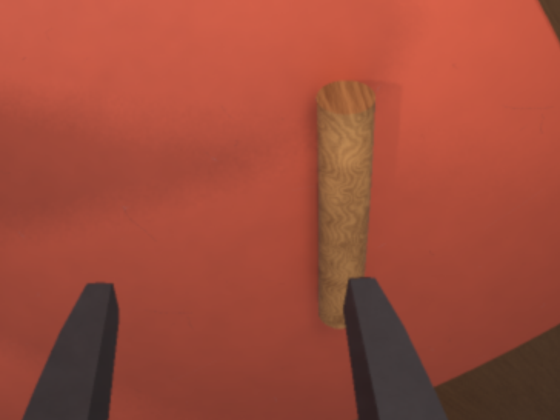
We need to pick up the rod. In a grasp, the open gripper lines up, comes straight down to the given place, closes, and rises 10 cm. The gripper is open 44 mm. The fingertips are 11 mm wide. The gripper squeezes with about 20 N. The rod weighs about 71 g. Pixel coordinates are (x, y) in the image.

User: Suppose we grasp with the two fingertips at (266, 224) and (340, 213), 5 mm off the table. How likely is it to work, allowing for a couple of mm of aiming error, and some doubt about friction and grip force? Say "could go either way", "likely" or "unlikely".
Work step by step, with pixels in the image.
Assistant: Way in: a finger hits the rod at (347, 237).
Answer: unlikely
